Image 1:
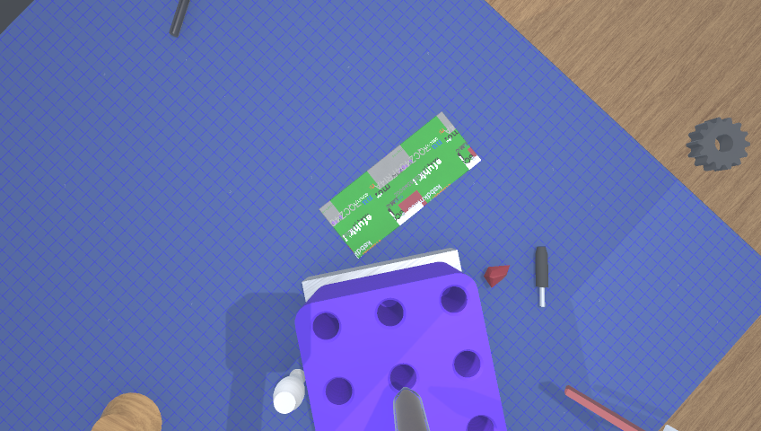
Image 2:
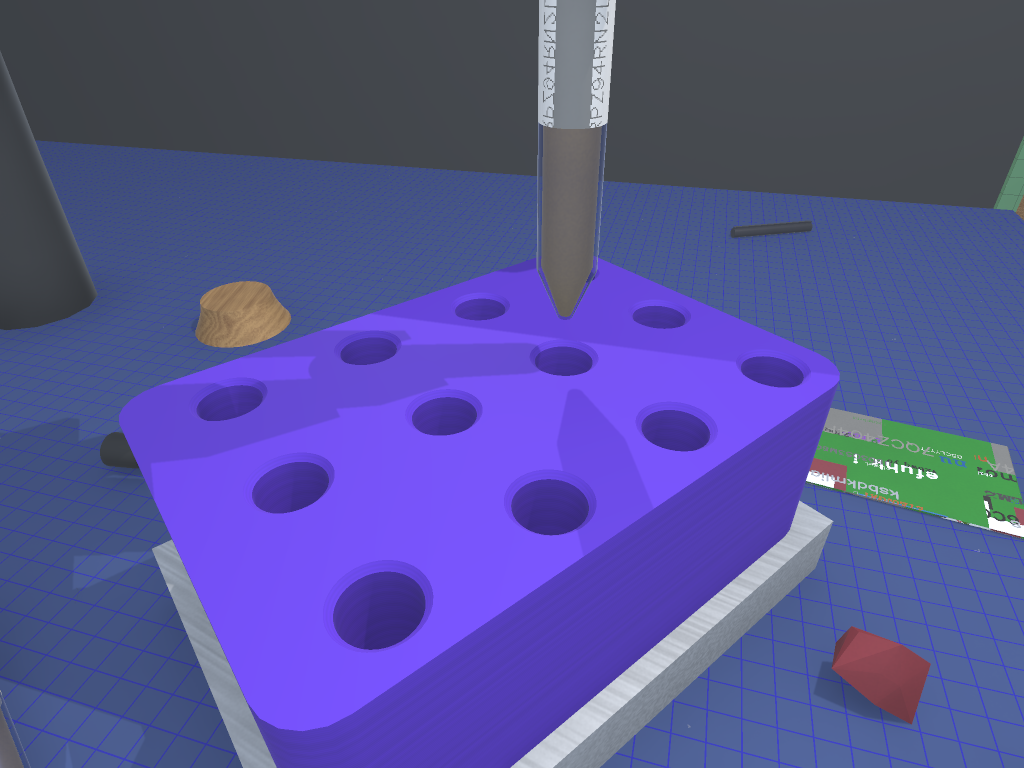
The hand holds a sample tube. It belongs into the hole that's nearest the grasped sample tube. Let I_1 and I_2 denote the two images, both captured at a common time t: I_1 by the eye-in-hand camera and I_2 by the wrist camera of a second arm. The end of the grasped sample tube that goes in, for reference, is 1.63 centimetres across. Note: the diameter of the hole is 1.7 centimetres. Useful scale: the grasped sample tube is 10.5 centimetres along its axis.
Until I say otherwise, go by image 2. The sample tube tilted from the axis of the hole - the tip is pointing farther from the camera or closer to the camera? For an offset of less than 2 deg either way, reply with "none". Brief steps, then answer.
If it were straight, the sample tube would be seen about 62° from end-on
It's seen about 61° from end-on
Its rear end leans 62 - 61 = 1° closer to the camera, so its tip points farther from the camera
So: none
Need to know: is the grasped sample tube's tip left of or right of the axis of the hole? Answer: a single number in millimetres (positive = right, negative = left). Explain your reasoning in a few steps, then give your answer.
Tip at x=564, y=316, hole at x=563, y=356
Gap along the axis ≈ 13.3 mm
Pushed straight in, it lands at x=563, y=356
Its miss has a component of 0.4 px left
Scale that way ≈ 3.42 px/mm
Offset = 0.4 / 3.42 = 0.1 mm
So: -0.1
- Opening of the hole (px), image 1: x=403, y=379
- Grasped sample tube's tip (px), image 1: x=405, y=390
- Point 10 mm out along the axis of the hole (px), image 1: x=405, y=387
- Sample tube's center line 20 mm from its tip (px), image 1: x=408, y=410
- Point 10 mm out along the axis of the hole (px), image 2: x=564, y=327
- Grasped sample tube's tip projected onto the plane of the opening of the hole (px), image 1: x=403, y=379
